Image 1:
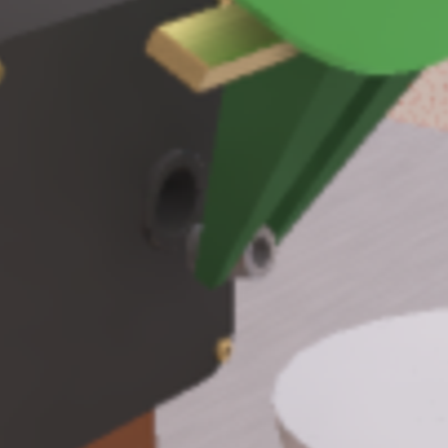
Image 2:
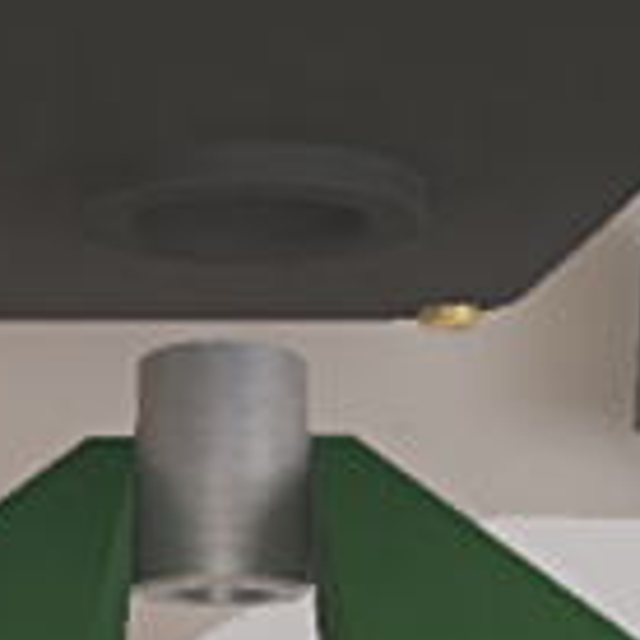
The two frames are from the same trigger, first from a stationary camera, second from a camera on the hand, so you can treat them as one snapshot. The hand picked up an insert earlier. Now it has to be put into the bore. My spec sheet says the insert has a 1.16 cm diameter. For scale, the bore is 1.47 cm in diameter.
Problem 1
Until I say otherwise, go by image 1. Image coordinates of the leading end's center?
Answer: [202, 249]

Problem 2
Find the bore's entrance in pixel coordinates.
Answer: [178, 201]

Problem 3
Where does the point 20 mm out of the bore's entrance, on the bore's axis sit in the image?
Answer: [255, 219]

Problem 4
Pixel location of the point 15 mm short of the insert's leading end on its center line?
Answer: [259, 251]

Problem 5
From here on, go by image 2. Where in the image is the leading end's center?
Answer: [223, 367]

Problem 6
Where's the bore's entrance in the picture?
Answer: [248, 229]

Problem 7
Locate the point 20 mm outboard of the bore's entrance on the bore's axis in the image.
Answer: [249, 554]

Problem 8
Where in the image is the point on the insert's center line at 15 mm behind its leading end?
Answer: [221, 588]

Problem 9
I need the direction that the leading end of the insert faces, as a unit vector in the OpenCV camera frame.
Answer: [0.01, -0.97, 0.26]

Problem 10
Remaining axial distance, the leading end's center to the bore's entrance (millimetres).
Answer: 7.4 mm

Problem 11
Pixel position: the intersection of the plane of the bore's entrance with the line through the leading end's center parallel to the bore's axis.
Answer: [222, 259]

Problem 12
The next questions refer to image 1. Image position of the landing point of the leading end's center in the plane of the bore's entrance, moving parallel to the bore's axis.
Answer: [174, 243]

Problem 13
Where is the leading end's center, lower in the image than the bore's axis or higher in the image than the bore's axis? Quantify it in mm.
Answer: lower, 8.8 mm

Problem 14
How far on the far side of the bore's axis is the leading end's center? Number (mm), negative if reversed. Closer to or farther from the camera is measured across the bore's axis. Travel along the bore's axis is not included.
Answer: 2.1

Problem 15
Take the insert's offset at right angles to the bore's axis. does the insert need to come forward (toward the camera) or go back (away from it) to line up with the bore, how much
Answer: forward, 2.1 mm

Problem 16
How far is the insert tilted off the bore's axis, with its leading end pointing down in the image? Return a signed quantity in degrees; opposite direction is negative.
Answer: 9

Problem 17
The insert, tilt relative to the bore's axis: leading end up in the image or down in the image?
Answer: down

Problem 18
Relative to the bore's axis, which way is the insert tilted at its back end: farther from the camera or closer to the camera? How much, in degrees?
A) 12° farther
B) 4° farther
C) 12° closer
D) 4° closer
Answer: D

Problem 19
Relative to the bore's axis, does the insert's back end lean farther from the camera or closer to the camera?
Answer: closer

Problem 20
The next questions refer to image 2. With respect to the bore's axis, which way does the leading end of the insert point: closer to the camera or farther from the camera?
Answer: farther

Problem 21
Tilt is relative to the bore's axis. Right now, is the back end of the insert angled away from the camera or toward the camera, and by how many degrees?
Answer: Toward the camera, 10 degrees
